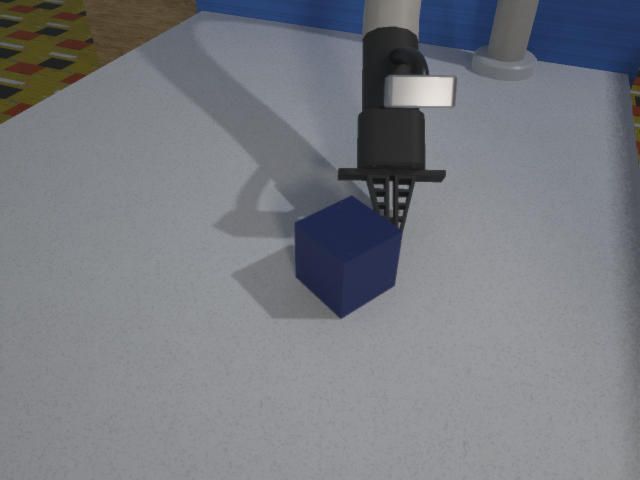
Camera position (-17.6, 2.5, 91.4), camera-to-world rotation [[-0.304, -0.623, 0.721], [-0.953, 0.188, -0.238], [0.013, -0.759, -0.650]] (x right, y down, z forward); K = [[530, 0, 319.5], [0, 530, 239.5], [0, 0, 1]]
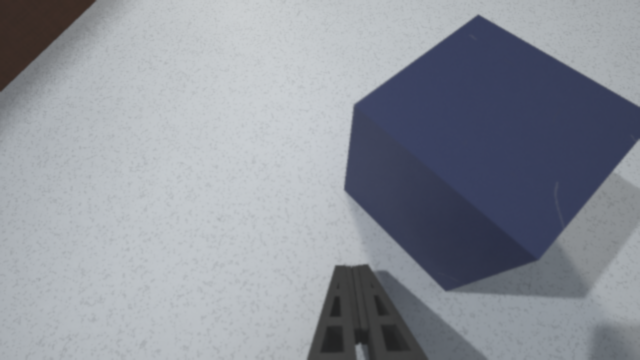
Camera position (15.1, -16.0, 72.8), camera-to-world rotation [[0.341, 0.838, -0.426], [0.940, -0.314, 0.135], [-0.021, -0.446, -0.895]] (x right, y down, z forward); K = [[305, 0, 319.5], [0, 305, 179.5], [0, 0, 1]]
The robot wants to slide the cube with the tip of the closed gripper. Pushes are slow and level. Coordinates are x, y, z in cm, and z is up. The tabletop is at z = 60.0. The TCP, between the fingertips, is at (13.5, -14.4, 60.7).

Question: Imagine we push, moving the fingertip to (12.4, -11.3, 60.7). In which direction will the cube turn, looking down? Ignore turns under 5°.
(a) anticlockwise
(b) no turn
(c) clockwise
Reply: b

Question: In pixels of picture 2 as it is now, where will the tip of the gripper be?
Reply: (409, 218)
